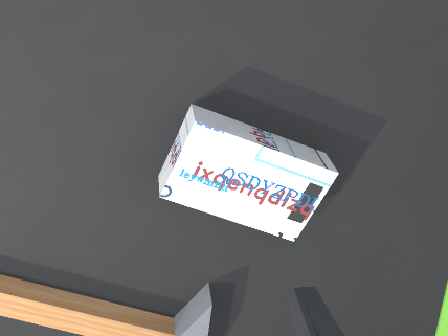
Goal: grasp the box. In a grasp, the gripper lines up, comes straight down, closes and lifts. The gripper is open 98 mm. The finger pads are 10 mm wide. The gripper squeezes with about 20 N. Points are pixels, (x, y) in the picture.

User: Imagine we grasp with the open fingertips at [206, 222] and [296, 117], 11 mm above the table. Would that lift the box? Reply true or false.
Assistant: true
